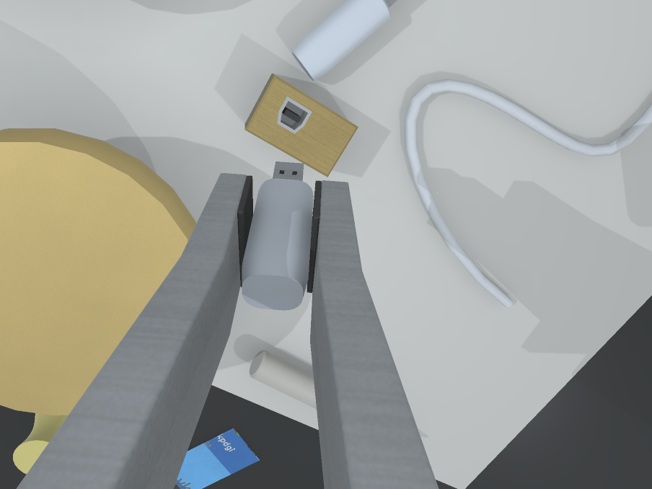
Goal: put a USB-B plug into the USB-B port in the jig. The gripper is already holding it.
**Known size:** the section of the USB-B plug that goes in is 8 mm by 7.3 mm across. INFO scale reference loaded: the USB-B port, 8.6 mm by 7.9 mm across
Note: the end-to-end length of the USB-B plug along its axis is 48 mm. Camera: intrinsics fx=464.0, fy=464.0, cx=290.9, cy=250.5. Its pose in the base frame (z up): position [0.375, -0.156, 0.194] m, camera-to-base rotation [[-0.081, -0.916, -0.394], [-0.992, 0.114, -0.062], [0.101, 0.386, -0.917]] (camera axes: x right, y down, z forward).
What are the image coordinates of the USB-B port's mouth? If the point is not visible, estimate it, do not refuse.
(292, 116)
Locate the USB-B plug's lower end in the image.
(289, 173)
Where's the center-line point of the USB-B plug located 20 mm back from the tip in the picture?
(283, 214)
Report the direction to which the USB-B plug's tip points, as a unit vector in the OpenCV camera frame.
[0.07, -0.66, 0.75]
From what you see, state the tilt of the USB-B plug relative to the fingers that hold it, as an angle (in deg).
0
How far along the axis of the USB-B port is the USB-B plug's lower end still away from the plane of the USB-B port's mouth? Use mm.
Can't tell exactly when looking along the axis: about 43 to 62 mm. A side view would help.
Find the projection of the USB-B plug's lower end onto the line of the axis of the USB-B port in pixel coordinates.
(309, 135)
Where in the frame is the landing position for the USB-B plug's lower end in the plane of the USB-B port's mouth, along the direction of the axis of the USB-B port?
(277, 145)
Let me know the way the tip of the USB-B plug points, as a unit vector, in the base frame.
[0.30, -0.19, -0.93]
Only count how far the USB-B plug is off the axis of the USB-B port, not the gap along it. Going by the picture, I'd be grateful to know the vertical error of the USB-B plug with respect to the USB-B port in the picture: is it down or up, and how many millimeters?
Down, 10.5 mm
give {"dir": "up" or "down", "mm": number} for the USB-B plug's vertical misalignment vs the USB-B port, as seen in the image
{"dir": "down", "mm": 10.5}
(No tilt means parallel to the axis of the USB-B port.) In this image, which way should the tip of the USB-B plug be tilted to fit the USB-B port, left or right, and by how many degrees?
Left, 10 degrees
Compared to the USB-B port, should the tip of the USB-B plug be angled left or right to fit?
Left.
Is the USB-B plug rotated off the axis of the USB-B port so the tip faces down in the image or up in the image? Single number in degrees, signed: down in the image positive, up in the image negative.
-18
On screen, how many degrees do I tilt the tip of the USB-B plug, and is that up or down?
18°, down
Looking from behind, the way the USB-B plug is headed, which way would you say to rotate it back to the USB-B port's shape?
Clockwise.
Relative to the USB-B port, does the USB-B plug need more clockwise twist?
Yes.
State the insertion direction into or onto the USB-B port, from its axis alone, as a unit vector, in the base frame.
[0.00, 0.00, -1.00]
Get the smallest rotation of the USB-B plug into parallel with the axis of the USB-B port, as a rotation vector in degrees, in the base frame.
[11, 18, 0]
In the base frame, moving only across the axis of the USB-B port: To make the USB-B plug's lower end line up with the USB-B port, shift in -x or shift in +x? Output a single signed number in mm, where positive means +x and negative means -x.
10.0
